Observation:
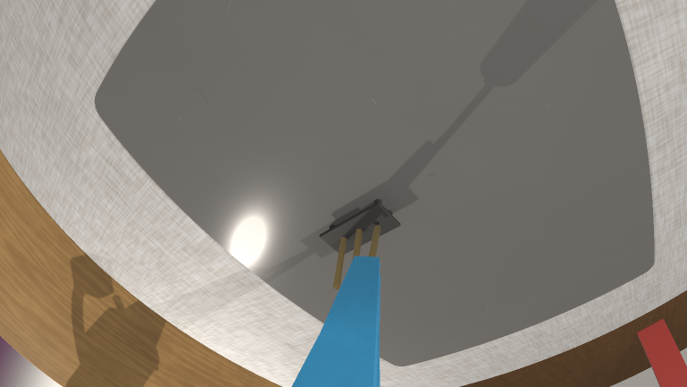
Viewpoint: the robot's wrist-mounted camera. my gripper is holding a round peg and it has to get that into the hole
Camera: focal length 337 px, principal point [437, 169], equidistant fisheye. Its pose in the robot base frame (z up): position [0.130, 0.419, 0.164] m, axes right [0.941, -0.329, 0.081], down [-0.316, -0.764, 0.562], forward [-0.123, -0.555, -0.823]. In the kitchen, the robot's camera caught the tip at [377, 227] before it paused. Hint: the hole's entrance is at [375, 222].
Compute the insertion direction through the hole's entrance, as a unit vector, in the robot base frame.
[0.00, 0.00, -1.00]

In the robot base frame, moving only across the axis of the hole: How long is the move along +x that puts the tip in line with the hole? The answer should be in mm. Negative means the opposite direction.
-1.2

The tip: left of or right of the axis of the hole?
right

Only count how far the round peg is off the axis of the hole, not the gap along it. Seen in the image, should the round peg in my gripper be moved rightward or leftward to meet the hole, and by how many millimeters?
Leftward, 1.3 mm

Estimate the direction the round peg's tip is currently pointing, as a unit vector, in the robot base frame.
[-0.08, -0.26, -0.96]

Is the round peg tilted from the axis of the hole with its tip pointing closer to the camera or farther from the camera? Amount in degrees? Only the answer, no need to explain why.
15 deg farther

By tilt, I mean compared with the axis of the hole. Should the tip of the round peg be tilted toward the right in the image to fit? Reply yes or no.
no

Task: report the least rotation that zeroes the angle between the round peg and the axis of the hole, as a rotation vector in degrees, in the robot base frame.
[15, -5, 0]

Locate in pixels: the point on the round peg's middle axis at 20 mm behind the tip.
[374, 244]

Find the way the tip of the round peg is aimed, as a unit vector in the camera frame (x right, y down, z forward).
[-0.07, -0.32, 0.95]

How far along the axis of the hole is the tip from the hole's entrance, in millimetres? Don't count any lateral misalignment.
4.8 mm

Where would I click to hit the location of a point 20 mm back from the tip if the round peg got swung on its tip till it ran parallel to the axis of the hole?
[375, 252]

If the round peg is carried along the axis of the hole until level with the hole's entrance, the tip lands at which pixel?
[377, 222]

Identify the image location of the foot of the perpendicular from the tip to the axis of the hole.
[375, 227]
